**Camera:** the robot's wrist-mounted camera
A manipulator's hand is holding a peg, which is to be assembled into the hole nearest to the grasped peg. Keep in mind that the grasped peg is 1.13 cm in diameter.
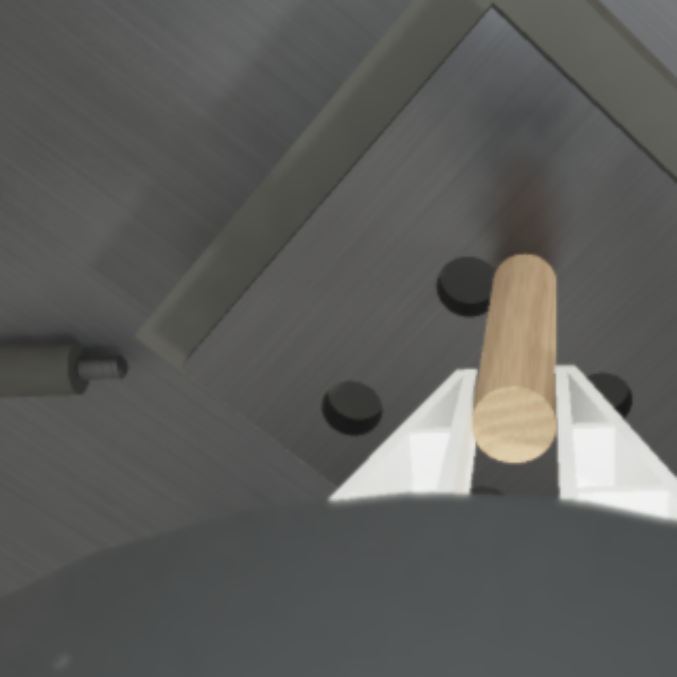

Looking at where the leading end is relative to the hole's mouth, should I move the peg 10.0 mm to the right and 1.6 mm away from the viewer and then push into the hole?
Not yet. That move goes the wrong way. Shift the peg 10.0 mm to the left and 1.6 mm away from the viewer. Then guide it straight in.
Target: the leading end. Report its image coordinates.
(524, 284)
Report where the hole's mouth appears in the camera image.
(468, 287)
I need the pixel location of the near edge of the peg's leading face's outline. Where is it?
(527, 254)
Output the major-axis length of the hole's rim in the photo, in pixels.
65 px
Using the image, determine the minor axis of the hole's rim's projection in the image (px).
60 px
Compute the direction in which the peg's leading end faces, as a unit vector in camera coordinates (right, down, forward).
[0.04, -0.42, 0.91]
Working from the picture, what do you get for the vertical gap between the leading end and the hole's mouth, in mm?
0.3 mm
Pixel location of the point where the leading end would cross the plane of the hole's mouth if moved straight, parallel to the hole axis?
(524, 283)
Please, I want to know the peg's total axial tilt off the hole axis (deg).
1 degree
